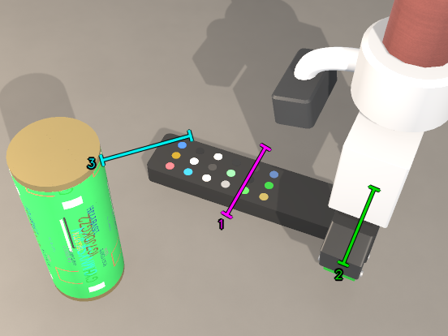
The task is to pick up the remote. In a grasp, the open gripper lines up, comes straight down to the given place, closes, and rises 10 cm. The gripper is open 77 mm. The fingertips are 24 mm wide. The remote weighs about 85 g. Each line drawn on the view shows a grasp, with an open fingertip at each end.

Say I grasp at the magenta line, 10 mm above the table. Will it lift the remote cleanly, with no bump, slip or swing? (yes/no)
yes
